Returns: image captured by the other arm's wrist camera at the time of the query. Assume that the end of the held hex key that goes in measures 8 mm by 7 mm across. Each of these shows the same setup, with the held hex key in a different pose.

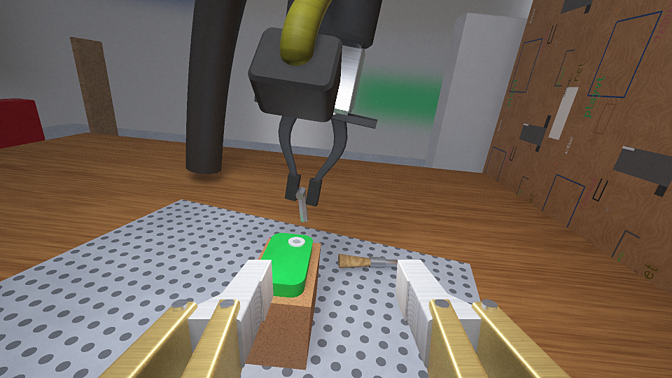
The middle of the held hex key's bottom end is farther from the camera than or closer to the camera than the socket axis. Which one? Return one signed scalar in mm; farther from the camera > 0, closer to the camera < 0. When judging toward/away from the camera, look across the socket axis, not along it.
11.7

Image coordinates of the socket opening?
(296, 241)

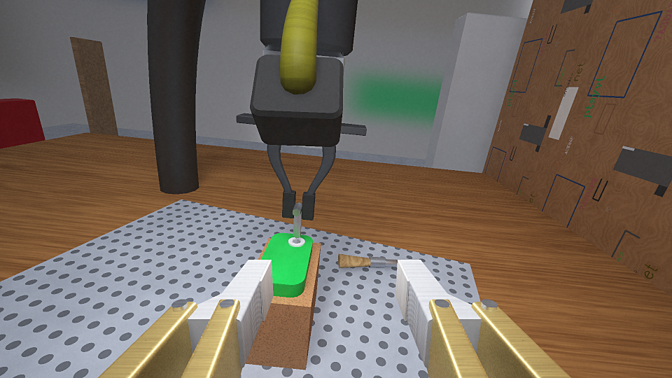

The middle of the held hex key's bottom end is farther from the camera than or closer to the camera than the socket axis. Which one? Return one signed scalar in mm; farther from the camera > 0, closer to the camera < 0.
0.0

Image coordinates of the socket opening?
(296, 241)
